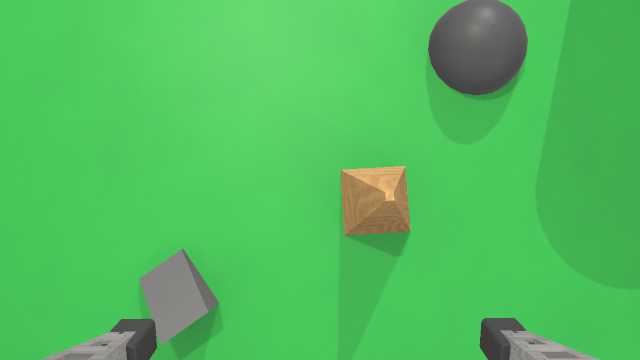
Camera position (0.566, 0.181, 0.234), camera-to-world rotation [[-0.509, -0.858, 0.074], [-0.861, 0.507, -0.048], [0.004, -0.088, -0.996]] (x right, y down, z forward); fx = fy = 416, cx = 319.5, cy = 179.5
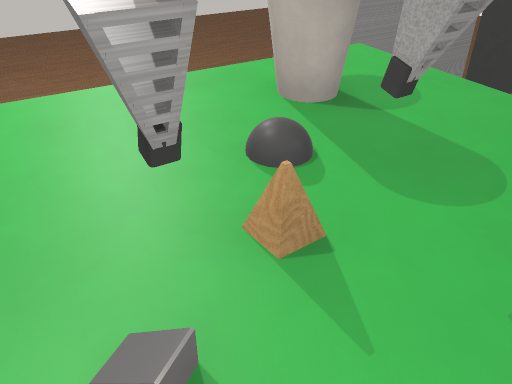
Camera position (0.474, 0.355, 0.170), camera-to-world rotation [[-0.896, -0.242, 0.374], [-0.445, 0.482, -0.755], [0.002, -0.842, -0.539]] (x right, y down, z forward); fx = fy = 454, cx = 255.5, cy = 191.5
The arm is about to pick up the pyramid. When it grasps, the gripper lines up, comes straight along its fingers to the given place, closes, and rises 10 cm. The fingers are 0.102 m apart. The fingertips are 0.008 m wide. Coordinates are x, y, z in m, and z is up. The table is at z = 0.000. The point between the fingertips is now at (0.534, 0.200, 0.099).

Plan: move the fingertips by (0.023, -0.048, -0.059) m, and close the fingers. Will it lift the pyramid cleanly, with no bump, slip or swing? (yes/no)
yes

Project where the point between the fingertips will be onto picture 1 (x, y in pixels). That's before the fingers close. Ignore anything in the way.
(381, 200)

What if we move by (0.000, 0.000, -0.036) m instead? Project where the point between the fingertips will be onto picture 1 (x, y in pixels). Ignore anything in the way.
(318, 308)

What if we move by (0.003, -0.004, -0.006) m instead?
(323, 314)

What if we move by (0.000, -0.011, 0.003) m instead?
(348, 317)

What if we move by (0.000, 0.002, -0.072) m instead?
(315, 294)

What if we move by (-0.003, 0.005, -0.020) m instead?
(310, 332)

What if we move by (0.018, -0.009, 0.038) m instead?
(312, 288)
